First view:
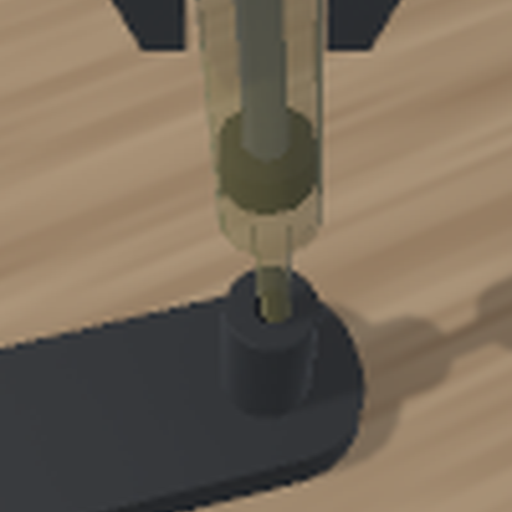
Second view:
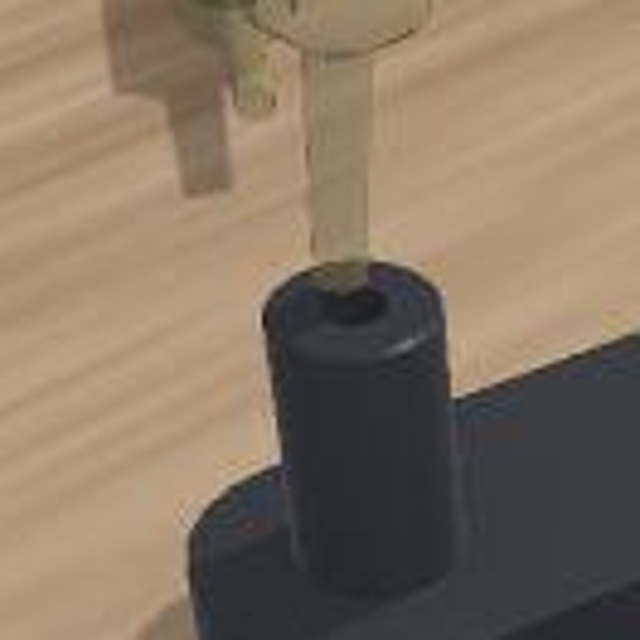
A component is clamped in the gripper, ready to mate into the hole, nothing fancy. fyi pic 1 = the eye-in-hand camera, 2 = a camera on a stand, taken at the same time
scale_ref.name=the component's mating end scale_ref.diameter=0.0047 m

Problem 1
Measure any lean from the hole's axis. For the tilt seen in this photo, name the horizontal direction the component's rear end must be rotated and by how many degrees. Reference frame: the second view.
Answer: Left, 5°
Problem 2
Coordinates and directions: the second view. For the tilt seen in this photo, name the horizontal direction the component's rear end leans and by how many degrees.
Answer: Right, 5°
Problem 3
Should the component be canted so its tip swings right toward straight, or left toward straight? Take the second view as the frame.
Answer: Right
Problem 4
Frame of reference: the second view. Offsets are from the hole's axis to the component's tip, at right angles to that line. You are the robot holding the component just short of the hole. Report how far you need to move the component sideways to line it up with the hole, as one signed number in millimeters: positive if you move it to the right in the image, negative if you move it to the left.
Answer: +0.7 mm
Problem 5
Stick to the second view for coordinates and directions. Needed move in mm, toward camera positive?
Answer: 1.3 mm
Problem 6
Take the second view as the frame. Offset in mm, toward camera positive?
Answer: -1.3 mm
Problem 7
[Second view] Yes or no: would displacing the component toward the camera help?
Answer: Yes
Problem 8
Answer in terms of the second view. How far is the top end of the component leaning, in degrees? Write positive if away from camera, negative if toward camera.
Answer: -3°
